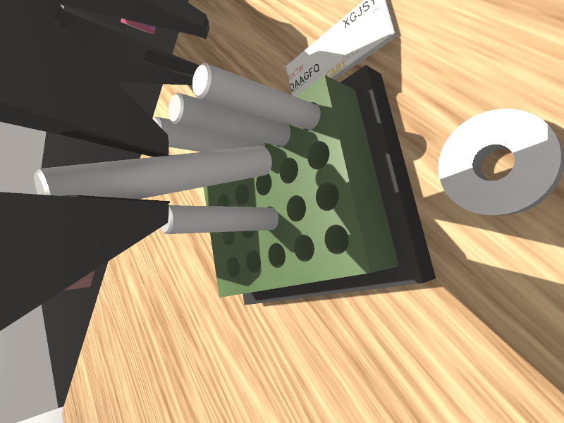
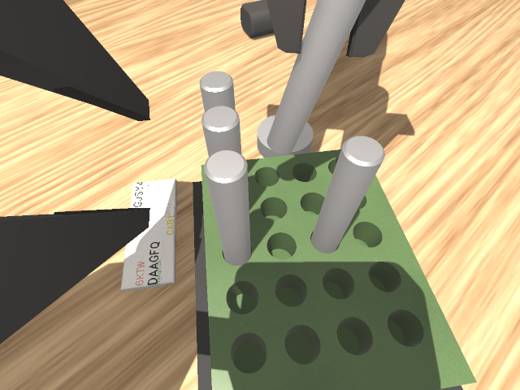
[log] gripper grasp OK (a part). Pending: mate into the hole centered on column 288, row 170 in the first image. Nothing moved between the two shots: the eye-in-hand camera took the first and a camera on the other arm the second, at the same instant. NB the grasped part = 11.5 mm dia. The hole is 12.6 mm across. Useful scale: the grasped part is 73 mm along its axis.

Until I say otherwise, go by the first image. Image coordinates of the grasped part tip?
(263, 160)
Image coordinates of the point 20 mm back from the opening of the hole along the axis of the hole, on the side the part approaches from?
(256, 166)
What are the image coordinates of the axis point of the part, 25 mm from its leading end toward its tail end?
(209, 168)
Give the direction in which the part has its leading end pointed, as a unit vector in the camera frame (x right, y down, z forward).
[0.69, -0.22, 0.69]
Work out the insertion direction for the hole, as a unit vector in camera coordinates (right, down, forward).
[0.71, 0.00, 0.71]
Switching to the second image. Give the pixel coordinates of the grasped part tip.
(279, 144)
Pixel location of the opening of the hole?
(273, 208)
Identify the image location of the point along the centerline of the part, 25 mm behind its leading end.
(301, 94)
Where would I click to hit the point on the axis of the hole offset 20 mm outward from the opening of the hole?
(276, 181)
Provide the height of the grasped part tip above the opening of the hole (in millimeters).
27.7
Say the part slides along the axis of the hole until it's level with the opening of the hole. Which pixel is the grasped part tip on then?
(276, 185)
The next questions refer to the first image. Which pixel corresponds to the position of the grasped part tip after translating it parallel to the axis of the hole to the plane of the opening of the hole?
(309, 168)
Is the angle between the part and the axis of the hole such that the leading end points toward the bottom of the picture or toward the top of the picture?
up
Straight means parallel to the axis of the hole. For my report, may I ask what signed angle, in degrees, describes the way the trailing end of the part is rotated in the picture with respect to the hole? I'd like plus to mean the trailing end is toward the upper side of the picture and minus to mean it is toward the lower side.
-13°
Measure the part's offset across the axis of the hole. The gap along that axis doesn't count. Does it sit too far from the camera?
No.
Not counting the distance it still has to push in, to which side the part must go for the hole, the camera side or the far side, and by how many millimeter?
To the far side, 13.1 mm.
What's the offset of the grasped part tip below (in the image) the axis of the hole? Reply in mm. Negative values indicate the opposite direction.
-2.6
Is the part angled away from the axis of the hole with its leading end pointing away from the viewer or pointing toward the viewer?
away
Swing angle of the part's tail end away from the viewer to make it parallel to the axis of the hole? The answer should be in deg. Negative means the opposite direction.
3
